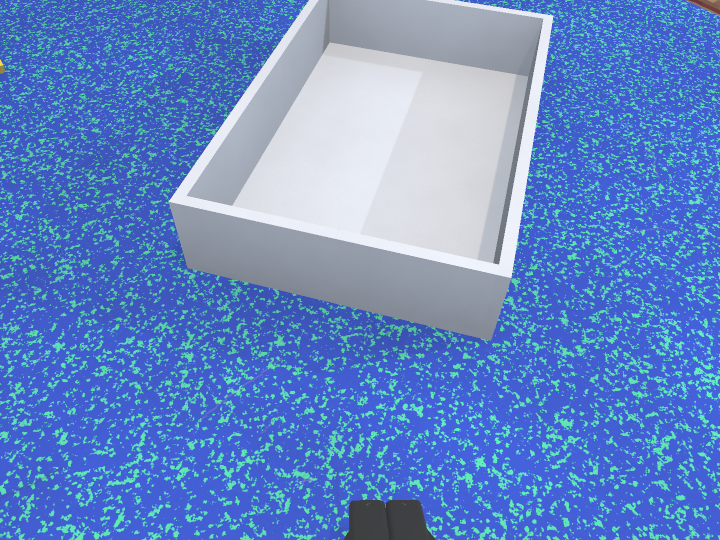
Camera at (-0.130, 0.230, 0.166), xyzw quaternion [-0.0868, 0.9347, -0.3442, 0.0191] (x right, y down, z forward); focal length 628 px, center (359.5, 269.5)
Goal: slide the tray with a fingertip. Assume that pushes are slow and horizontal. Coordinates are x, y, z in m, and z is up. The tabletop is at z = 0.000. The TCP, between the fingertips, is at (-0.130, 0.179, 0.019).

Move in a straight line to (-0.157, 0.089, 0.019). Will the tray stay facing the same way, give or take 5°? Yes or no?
No

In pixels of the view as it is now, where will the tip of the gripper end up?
(510, 251)

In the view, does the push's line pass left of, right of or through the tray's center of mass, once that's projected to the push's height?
Right of it

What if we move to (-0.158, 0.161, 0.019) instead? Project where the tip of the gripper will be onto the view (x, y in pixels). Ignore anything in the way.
(507, 466)

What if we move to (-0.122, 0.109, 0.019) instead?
(391, 281)
